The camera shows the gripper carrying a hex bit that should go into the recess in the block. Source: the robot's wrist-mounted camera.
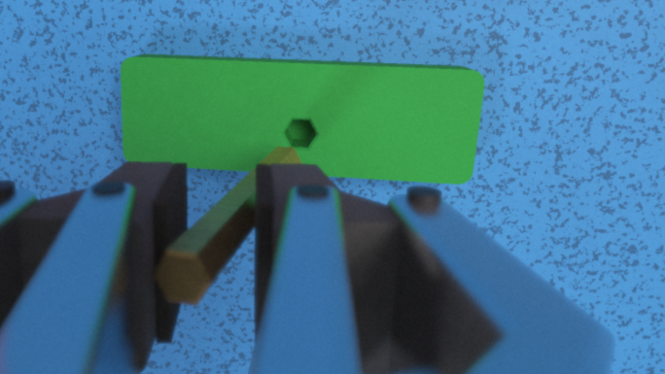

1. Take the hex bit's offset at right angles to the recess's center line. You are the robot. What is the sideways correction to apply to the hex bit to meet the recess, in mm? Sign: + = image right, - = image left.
+3.5 mm

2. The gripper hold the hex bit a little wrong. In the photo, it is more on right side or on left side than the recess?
Left side

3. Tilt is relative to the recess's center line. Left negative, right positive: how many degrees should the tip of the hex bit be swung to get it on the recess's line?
-8°

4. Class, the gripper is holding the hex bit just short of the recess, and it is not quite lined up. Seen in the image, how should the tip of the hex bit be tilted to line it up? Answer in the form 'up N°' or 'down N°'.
up 2°

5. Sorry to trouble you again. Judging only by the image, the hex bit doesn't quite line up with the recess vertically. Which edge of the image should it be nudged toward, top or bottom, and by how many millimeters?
Top, 5.0 mm
